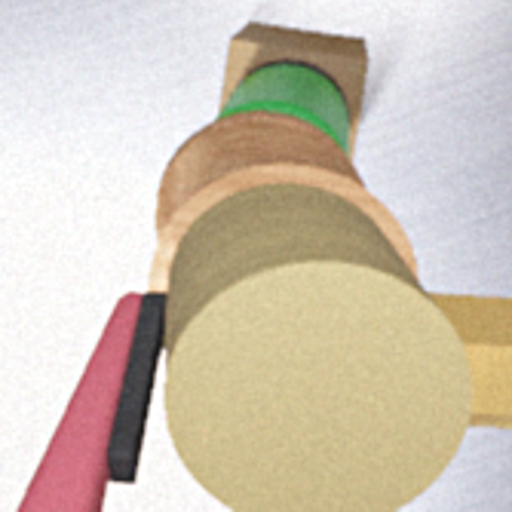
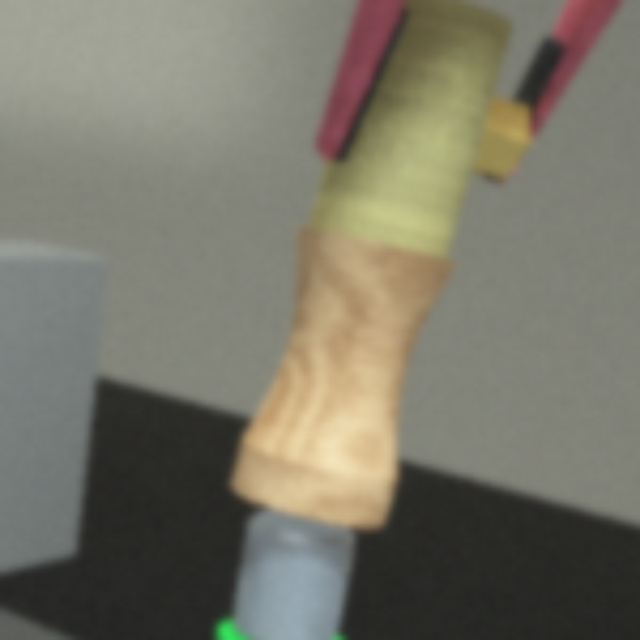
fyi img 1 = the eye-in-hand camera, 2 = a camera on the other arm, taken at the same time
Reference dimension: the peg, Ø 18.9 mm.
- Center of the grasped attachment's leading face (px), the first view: (259, 208)
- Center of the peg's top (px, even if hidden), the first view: (260, 203)
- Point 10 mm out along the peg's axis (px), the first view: (256, 218)
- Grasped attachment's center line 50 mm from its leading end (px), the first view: (288, 303)
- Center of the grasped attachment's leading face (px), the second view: (307, 504)
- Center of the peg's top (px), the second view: (303, 522)
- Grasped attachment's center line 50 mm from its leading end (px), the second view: (385, 212)
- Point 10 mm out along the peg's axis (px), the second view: (313, 467)
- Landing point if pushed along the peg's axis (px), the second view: (303, 522)
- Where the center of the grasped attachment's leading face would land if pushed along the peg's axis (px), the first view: (260, 204)

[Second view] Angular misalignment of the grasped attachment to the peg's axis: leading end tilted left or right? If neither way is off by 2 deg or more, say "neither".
Left

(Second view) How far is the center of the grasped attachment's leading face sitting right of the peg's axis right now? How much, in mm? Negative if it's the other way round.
0.1

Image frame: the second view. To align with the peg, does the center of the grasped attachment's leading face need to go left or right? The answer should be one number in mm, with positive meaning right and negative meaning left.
-0.1

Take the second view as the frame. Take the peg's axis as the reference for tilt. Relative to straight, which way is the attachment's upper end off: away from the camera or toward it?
Its upper end is off away from the camera.

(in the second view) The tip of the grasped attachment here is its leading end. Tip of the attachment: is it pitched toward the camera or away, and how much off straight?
Toward, 5°
